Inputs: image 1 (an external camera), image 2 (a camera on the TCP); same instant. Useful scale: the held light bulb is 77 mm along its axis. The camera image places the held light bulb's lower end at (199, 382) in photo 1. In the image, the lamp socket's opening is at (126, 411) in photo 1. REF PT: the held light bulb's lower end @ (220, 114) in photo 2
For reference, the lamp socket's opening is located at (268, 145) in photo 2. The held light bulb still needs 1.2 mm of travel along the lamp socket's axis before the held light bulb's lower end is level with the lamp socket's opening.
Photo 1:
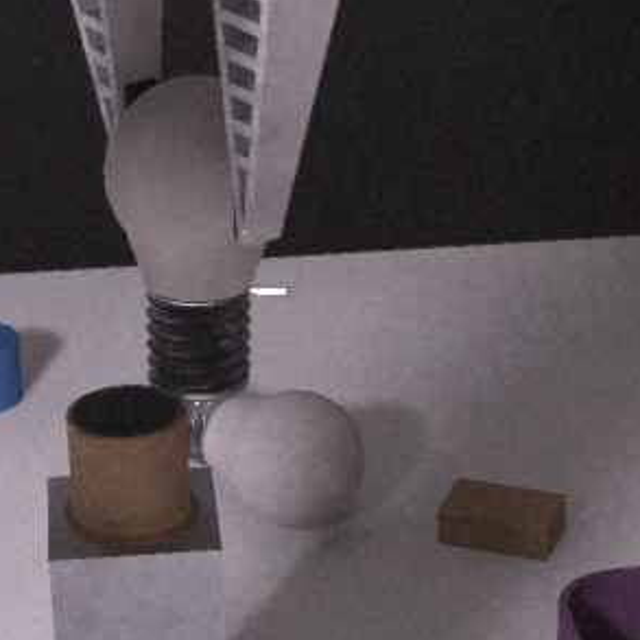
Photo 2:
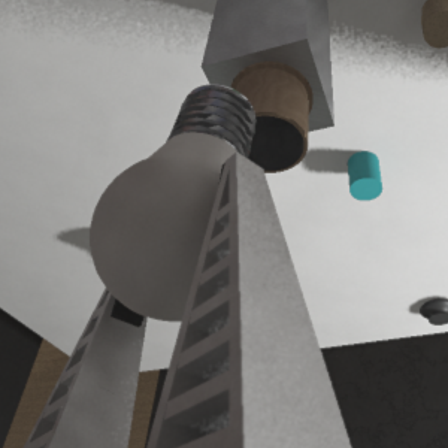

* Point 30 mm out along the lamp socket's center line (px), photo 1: (119, 299)
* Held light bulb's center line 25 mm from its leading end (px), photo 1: (198, 286)
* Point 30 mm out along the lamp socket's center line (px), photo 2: (263, 206)
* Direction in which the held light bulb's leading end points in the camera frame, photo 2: [0.08, -0.74, 0.67]
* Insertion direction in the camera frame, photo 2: [-0.01, -0.76, 0.65]
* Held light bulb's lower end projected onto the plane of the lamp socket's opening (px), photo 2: (220, 112)
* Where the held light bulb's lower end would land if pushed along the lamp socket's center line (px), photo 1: (199, 386)
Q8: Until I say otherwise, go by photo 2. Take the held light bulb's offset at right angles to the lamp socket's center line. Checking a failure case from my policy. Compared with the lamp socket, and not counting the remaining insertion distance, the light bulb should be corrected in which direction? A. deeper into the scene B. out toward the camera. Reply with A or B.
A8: A
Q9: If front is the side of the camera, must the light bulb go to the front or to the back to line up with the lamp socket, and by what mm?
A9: To the back, 12 mm.
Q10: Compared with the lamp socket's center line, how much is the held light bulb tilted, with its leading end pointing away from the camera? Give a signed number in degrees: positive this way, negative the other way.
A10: 0.1
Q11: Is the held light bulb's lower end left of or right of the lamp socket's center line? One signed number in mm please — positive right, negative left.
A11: -18
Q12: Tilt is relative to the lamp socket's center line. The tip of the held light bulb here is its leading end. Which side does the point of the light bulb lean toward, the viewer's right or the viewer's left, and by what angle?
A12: The viewer's right, 5.1°
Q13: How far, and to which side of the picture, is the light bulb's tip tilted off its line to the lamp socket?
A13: 5.1° to the right
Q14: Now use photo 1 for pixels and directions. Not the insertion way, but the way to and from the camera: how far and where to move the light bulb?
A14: 11 mm closer to the camera
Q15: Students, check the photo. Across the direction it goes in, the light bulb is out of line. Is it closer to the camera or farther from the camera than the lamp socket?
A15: Farther
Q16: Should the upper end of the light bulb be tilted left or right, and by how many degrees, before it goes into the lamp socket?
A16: Left, 2.3 degrees
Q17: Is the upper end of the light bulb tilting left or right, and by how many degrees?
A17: Right, 2.3 degrees
